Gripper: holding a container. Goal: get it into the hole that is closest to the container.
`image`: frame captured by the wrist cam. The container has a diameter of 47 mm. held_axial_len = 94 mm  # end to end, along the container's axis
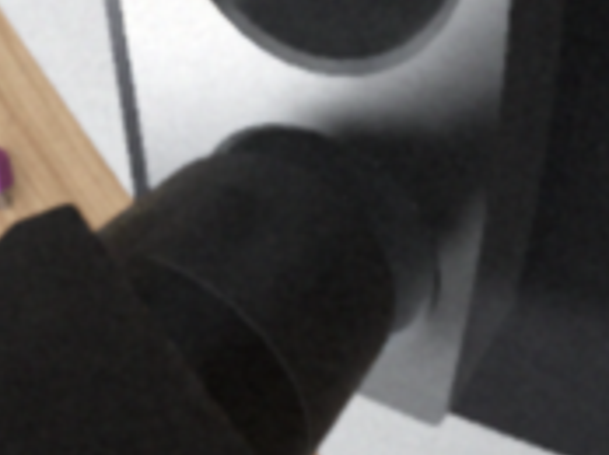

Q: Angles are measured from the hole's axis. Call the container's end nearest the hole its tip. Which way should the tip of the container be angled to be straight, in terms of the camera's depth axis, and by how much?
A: Toward the camera, 10°

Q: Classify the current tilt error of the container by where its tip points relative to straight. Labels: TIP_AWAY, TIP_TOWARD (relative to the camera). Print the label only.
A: TIP_AWAY

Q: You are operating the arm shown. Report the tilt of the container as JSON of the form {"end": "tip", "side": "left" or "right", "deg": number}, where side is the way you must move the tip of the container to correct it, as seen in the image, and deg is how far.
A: {"end": "tip", "side": "right", "deg": 2}

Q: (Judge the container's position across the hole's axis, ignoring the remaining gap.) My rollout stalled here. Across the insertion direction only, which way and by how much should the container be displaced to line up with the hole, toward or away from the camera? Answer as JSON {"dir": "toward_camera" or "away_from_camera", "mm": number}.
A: {"dir": "away_from_camera", "mm": 5}

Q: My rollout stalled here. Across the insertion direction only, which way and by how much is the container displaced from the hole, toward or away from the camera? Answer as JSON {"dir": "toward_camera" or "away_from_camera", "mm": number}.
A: {"dir": "toward_camera", "mm": 5}
